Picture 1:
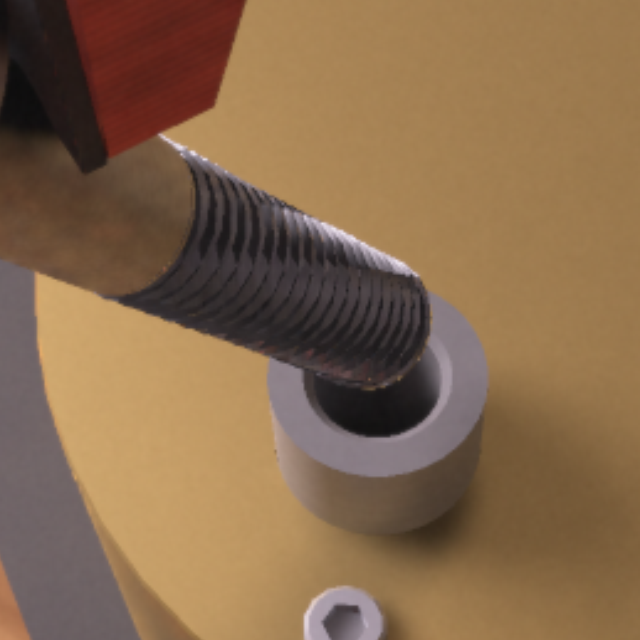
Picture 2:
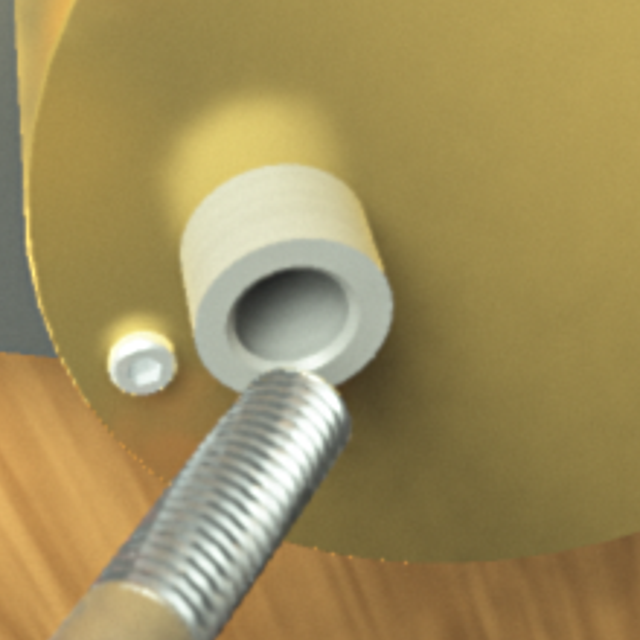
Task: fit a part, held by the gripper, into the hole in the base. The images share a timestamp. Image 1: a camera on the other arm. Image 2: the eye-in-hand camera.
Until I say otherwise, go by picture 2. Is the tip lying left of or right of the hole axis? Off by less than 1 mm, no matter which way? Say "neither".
Left

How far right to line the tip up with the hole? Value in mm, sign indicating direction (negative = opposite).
1.5

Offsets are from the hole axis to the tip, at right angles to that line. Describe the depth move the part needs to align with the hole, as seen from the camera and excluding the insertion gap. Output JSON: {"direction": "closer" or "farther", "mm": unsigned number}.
{"direction": "closer", "mm": 1.0}

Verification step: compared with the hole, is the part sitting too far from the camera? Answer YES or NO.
YES

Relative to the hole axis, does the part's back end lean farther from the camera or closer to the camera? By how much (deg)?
Closer, 14°

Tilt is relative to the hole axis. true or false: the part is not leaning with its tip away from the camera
false
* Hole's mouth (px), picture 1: [377, 375]
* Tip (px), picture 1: [374, 325]
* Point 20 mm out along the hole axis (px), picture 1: [376, 242]
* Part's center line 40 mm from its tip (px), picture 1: [21, 167]
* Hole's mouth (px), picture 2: [292, 322]
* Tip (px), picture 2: [297, 415]
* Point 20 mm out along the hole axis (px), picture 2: [330, 468]
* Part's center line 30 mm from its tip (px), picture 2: [143, 627]
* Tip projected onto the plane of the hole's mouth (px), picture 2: [277, 334]
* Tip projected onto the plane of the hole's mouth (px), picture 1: [375, 395]
